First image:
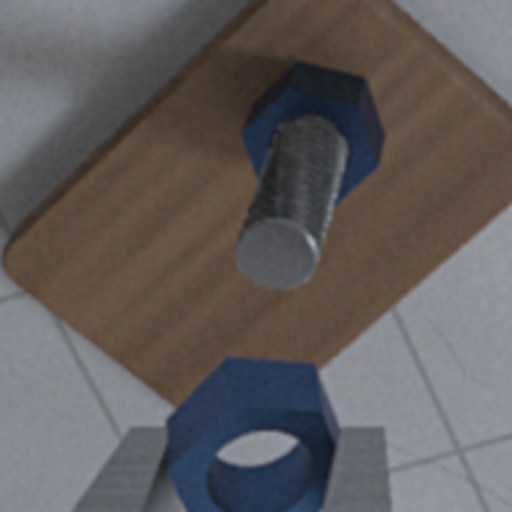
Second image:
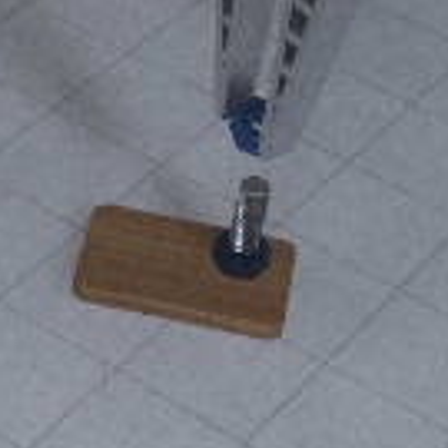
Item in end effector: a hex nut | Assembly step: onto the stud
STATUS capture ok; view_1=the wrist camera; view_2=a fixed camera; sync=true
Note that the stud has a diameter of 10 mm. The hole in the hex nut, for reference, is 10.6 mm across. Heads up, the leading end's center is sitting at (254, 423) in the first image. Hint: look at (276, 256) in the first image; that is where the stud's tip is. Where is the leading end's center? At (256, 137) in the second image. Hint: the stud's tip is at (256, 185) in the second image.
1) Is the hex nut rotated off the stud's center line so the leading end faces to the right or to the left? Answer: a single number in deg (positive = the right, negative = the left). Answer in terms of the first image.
-14

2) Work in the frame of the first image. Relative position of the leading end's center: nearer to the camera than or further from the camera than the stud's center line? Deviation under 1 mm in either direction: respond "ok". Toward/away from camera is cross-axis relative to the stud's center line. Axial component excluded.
further

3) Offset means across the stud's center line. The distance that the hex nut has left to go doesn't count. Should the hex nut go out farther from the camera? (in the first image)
No

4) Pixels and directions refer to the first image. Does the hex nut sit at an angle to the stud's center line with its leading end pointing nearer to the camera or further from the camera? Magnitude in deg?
further, 5°

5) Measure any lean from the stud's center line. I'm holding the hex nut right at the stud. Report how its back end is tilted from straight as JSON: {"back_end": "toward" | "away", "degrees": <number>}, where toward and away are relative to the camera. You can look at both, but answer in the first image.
{"back_end": "toward", "degrees": 5}
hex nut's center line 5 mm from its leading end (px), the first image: (258, 453)
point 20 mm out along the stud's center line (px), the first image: (241, 364)
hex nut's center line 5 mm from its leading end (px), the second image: (261, 126)
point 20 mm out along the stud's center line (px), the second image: (266, 134)
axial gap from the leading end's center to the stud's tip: 22.2 mm
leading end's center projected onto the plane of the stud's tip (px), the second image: (244, 193)
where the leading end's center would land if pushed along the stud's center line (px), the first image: (291, 298)

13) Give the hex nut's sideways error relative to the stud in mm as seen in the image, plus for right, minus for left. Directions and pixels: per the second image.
-3.0 mm

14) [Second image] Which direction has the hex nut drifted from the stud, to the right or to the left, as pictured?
It has drifted to the left.
